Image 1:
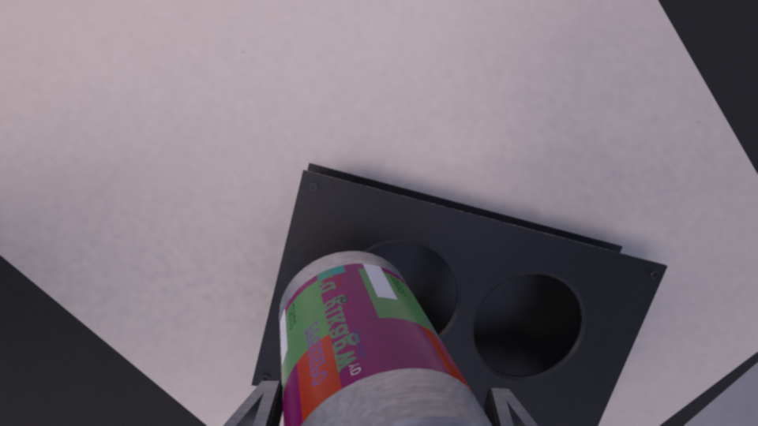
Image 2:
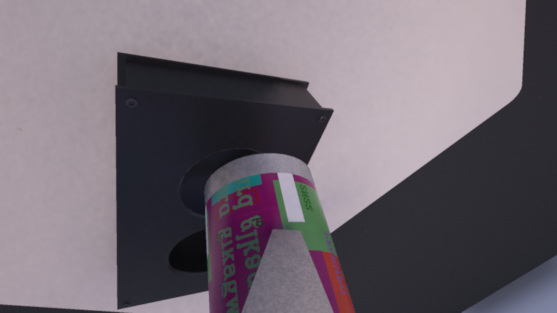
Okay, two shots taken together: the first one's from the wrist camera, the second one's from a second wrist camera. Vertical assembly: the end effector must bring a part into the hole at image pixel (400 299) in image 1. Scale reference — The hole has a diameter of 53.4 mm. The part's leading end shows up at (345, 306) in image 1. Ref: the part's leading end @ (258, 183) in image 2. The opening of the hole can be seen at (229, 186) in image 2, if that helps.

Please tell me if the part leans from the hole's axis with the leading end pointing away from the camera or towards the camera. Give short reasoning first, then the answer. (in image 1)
If it were straight, the part would be seen about 26° from end-on
It's seen about 36° from end-on
Its rear end leans 36 - 26 = 10° away from the camera, so its leading end points towards the camera
Final answer: Towards
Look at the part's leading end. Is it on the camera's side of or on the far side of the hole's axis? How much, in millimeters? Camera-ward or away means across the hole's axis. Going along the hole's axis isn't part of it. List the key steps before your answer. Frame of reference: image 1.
Image 1: leading end at (345, 306), hole at (400, 299)
Image 2: leading end at (258, 183), hole at (229, 186)
Let g be the gap along the axis, d the offset away from image 1's camera, and s the offset to the right in image 1
s ≈ -22.6 mm
In image 1 it looks -4.1 mm out along the axis: 0.44 g + 0.89 d + 0.13 s = -4.1
In image 2 it looks 3.0 mm out along the axis: 0.75 g + 0.01 d + 0.66 s = 3.0
Solving: g = 24.1 mm, d = -13.2 mm
Final answer: 13.2 mm to the camera's side
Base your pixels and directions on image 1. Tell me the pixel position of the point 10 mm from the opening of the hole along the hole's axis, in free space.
(403, 309)
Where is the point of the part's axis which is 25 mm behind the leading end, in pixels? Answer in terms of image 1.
(358, 350)
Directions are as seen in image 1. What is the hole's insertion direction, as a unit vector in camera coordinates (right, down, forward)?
[-0.09, -0.21, 0.97]
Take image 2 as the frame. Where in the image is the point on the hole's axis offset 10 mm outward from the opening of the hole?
(234, 200)
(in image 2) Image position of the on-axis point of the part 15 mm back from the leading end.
(264, 212)
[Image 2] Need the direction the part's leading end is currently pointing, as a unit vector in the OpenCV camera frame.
[-0.19, -0.78, 0.60]
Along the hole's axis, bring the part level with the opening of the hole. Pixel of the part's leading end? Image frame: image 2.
(244, 151)
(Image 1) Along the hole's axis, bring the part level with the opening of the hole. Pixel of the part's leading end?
(344, 282)
